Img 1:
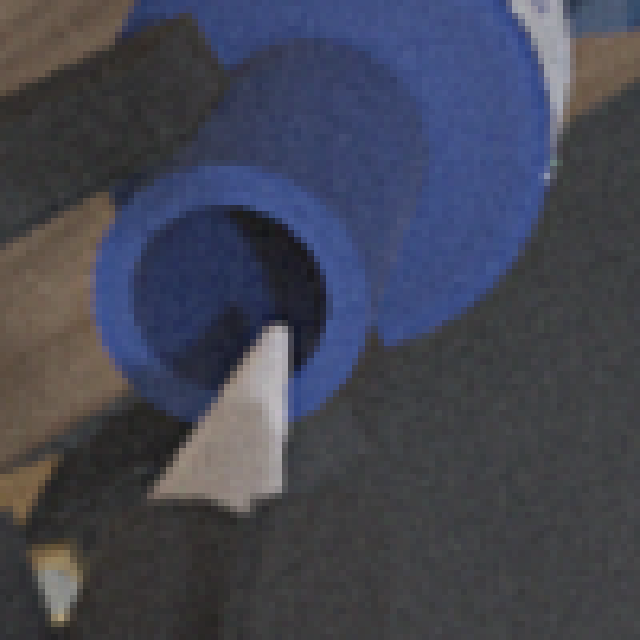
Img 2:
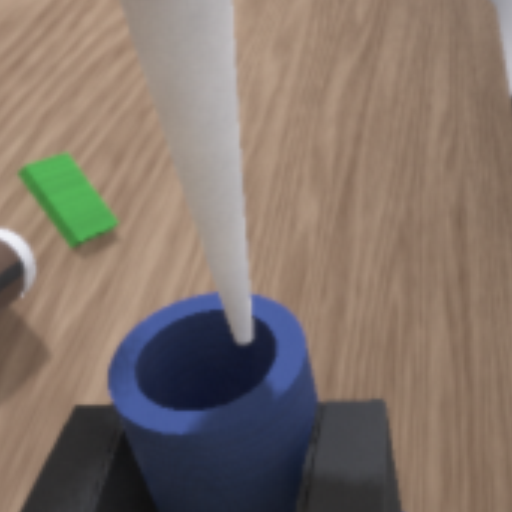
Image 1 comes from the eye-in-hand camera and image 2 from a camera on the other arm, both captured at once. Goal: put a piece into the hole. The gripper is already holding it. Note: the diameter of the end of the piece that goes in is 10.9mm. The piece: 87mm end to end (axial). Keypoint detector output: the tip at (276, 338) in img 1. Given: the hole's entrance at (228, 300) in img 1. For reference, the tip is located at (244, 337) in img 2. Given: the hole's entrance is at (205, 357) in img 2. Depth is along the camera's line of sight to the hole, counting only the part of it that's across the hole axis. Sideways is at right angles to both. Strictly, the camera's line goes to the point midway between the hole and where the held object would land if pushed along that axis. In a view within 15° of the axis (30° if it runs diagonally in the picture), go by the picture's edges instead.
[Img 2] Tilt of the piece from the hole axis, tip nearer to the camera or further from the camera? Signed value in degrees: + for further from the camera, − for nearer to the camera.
-2

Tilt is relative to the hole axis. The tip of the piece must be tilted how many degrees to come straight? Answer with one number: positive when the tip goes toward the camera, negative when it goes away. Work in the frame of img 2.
-2°
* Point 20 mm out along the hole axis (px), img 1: (179, 390)
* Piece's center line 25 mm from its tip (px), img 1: (234, 459)
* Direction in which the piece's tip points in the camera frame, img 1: [0.00, -0.45, 0.89]
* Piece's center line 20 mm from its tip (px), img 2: (214, 192)
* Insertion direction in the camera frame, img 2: [0.06, 0.67, 0.74]
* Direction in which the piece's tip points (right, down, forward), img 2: [0.04, 0.70, 0.71]
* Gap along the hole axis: 1.0 mm
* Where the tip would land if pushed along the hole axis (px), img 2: (246, 343)
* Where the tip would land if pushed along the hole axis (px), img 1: (278, 334)

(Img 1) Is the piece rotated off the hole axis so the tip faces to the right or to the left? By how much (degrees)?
Left, 2 degrees

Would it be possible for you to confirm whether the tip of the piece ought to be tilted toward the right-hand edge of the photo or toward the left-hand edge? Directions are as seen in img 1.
It ought to be tilted toward the right-hand edge.
